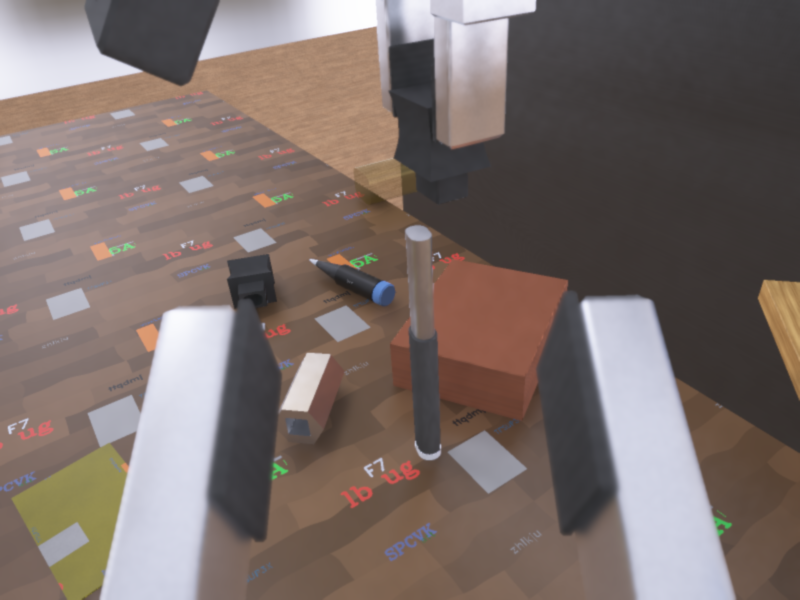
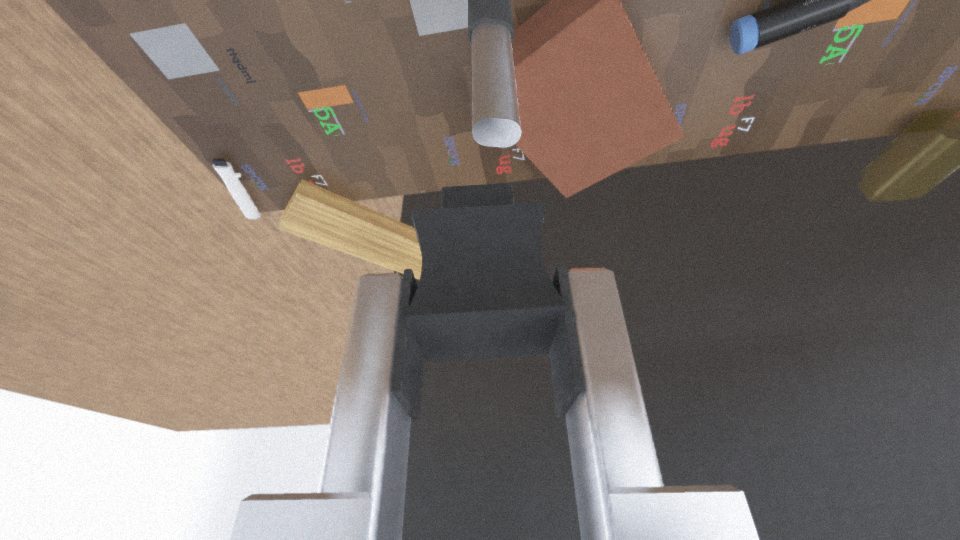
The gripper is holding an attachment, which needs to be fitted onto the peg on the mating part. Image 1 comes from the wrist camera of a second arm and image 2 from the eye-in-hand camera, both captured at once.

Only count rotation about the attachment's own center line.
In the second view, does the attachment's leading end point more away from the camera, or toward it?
Away
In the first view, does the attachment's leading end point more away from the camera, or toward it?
Away
